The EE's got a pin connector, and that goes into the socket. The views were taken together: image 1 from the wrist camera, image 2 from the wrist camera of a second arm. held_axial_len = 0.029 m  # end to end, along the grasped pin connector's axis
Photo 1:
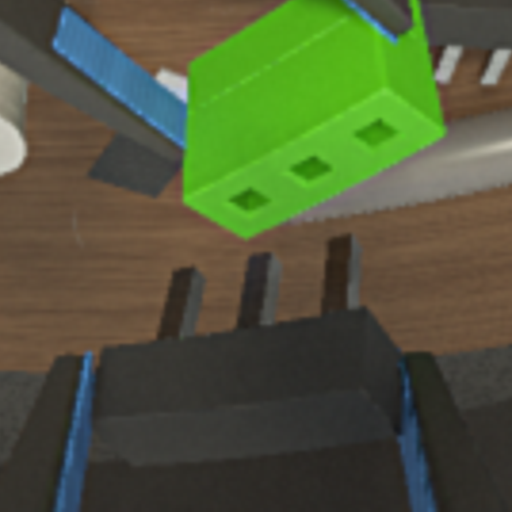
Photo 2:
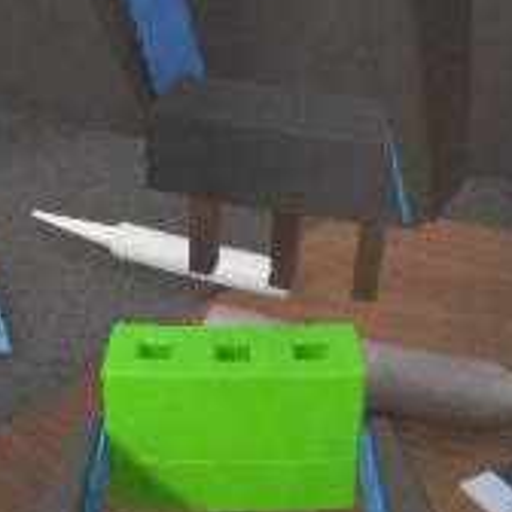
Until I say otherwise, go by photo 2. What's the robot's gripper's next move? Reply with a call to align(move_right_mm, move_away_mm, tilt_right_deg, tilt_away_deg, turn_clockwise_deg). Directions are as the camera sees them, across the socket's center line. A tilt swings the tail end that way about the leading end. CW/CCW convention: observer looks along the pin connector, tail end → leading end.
align(-7.1, 2.4, -2, 9, -15)
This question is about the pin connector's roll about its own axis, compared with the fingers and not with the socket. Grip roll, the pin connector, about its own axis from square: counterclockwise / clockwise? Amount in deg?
Counterclockwise, 26°
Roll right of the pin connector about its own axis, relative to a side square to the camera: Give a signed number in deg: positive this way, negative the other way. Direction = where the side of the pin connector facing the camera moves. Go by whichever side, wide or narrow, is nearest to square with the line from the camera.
-10
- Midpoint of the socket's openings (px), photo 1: (310, 172)
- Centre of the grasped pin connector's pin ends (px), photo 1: (265, 260)
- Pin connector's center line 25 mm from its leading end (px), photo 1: (242, 405)
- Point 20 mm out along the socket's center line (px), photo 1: (318, 283)
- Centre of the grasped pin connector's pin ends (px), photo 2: (282, 282)
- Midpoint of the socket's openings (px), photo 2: (234, 349)
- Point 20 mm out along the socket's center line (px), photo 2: (234, 240)
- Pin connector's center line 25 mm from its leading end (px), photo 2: (293, 138)
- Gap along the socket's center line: 14.2 mm
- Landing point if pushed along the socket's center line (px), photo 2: (281, 358)
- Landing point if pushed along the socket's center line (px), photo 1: (263, 184)
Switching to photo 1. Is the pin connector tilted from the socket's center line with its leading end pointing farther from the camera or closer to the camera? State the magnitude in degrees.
Farther, 6°
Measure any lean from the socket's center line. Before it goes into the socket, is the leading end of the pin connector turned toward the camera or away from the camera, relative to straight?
away
